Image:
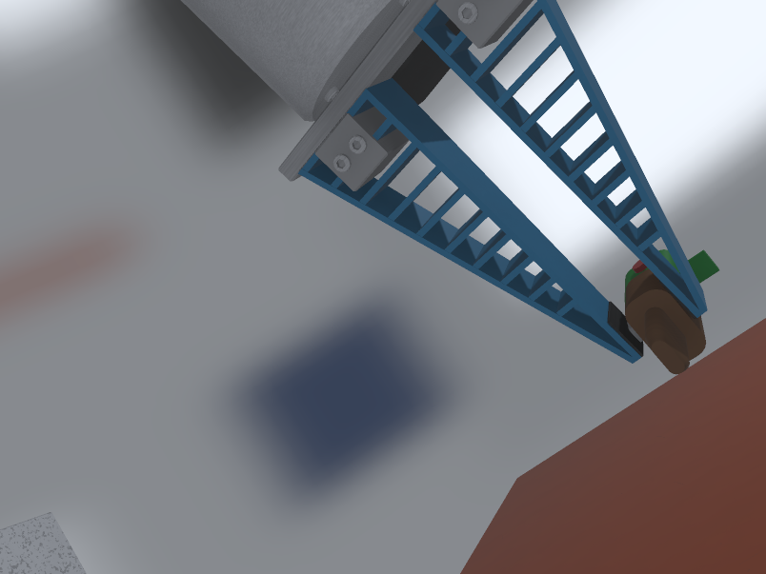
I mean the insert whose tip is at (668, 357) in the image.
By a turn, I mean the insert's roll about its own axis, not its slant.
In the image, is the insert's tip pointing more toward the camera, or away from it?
Toward

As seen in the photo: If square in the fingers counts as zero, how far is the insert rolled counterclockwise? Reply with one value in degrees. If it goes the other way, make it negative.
-4

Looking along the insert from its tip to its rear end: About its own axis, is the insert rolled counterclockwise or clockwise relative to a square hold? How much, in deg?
Clockwise, 4°
